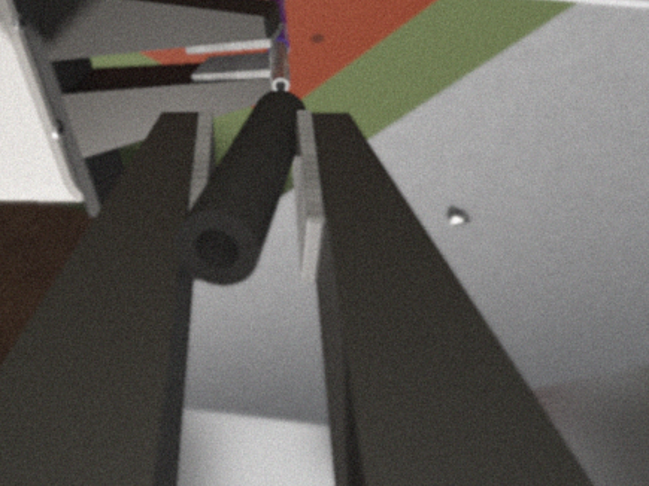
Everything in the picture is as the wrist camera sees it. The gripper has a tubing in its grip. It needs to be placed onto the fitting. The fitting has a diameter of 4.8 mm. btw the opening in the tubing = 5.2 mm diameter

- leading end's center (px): (280, 115)
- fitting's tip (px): (280, 85)
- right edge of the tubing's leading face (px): (307, 115)
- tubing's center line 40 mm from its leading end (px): (230, 219)
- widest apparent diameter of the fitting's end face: 17 px
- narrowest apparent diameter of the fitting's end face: 15 px
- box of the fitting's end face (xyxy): [272, 78, 289, 93]
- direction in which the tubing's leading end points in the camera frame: [0.24, -0.37, 0.90]
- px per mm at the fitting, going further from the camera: 4.1
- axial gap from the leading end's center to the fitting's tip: 23.2 mm
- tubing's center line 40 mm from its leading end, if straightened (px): (287, 249)
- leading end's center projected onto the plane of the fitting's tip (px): (278, 70)
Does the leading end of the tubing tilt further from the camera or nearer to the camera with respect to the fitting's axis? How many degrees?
further, 6.3 degrees
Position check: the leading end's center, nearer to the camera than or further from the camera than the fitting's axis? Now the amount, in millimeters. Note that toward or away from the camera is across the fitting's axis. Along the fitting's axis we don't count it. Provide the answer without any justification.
nearer, 3.7 mm
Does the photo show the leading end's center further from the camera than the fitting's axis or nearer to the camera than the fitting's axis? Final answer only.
nearer
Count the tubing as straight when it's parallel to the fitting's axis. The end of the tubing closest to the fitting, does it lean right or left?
It leans right.
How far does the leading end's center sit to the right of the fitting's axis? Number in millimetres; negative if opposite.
-0.3
